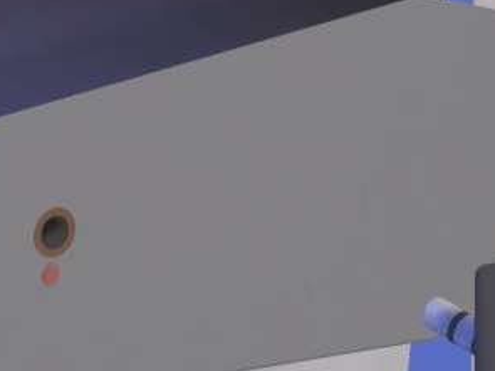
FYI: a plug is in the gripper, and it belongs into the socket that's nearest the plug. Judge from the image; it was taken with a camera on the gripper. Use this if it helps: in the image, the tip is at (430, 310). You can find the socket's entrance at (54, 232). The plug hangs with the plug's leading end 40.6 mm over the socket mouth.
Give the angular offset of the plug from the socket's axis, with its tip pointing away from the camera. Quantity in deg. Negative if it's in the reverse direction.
2.6
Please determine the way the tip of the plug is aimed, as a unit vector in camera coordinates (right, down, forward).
[-0.75, -0.25, 0.61]
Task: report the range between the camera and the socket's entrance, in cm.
15.9 cm
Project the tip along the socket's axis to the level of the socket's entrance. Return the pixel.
(166, 258)
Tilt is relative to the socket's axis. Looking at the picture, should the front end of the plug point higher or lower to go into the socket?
lower
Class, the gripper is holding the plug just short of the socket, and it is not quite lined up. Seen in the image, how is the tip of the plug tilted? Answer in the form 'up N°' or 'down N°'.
up 14.9°
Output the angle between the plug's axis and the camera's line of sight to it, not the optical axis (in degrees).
54.6°
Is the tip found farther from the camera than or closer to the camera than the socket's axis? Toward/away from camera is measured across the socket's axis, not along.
Farther
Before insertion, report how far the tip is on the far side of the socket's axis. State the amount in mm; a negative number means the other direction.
18
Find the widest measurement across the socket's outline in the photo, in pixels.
35 px
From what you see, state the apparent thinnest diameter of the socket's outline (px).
27 px
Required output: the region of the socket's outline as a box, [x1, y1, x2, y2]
[40, 215, 68, 249]
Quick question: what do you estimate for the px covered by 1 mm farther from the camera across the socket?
7.1
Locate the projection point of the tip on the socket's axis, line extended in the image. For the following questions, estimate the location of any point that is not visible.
(329, 285)
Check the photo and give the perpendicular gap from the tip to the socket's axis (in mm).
18 mm
